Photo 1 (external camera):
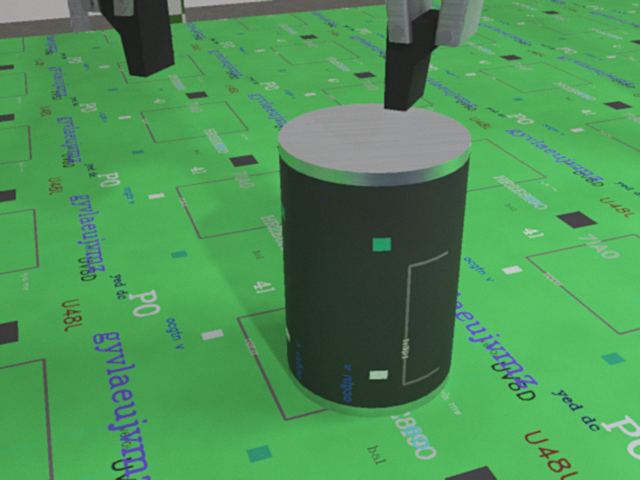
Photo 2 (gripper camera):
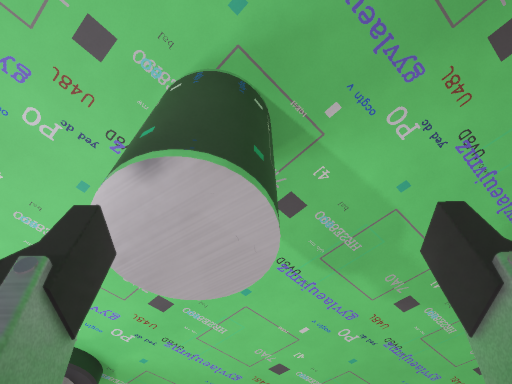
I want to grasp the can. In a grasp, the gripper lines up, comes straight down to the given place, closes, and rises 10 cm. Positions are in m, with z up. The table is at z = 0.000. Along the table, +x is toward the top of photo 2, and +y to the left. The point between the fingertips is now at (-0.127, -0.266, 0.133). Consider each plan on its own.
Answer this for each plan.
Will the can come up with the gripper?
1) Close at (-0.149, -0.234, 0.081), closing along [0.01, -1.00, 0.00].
Yes.
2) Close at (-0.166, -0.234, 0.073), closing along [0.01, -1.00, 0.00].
Yes.
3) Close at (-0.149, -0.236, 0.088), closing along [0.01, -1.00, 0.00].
Yes.
